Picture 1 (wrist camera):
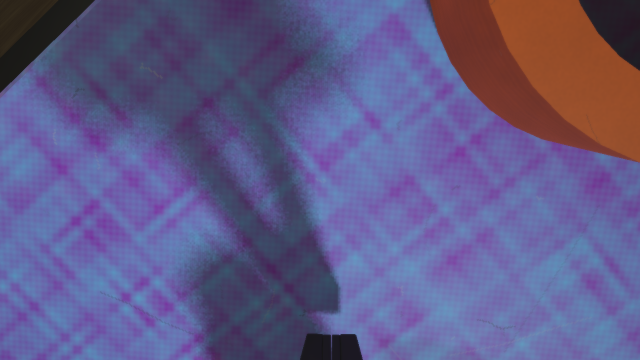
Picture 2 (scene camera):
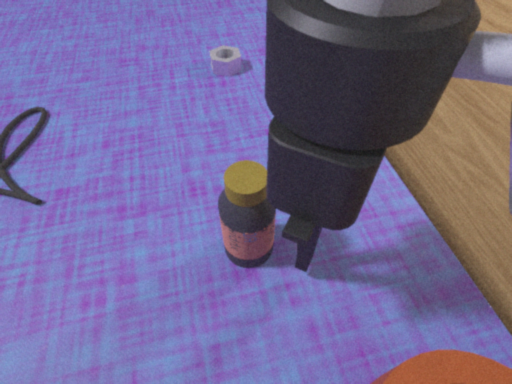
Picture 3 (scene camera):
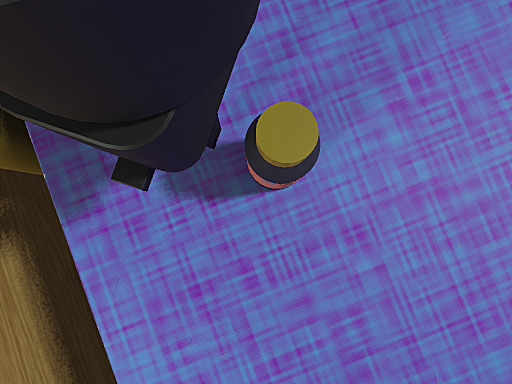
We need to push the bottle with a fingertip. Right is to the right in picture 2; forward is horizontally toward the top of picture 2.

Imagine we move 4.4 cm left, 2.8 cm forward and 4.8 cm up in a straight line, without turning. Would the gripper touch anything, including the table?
Yes
